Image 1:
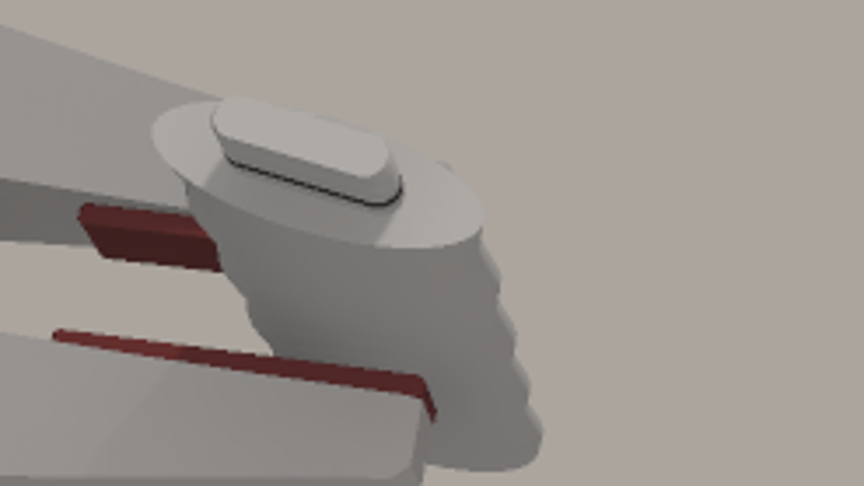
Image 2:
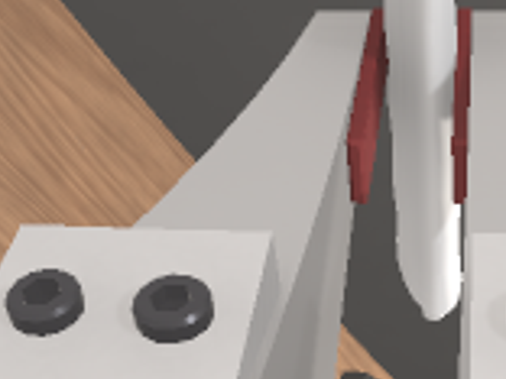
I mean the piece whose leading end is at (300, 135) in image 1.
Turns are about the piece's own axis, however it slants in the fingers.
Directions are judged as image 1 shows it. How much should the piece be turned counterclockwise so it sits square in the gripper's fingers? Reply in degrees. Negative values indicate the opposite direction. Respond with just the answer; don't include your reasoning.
10

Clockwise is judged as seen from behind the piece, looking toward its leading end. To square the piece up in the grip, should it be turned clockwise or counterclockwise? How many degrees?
10° clockwise

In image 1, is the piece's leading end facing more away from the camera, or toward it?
toward

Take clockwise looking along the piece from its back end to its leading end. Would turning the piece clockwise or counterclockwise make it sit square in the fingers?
clockwise
